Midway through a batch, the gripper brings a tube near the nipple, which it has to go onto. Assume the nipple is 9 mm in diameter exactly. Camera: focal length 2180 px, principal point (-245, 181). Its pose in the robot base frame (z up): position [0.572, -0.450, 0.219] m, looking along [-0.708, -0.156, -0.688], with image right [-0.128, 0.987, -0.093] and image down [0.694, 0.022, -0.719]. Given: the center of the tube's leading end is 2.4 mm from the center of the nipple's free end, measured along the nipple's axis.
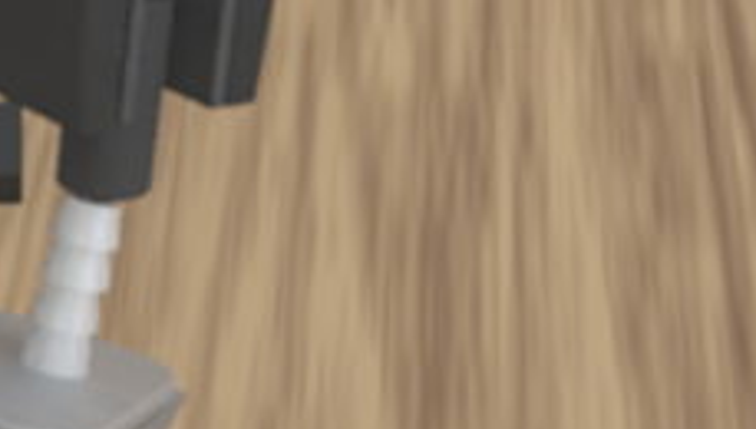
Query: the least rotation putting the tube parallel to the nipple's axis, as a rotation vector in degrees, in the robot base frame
[-7, -9, -2]
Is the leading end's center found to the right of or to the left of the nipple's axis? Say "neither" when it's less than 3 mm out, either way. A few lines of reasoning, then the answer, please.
Leading end at (103, 184), nipple at (92, 198)
Gap along the axis ≈ 2.4 mm
Pushed straight on, it lands at (98, 202)
Its miss has a component of 6.6 px right
Scale that way ≈ 8.04 px/mm
Offset = 6.6 / 8.04 = 0.8 mm
=> neither
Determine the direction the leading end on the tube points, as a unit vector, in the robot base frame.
[0.39, -0.07, -0.92]
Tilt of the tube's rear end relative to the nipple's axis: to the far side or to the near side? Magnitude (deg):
10° to the near side
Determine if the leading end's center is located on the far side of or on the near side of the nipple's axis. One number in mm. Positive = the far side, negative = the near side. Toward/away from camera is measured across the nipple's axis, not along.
-1.4
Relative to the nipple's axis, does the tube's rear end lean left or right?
Left
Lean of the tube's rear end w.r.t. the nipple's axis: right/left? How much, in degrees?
7° left
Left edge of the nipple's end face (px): (65, 192)
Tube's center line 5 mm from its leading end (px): (106, 146)
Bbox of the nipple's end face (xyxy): [65, 190, 120, 207]
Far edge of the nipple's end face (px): (94, 193)
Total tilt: 12°
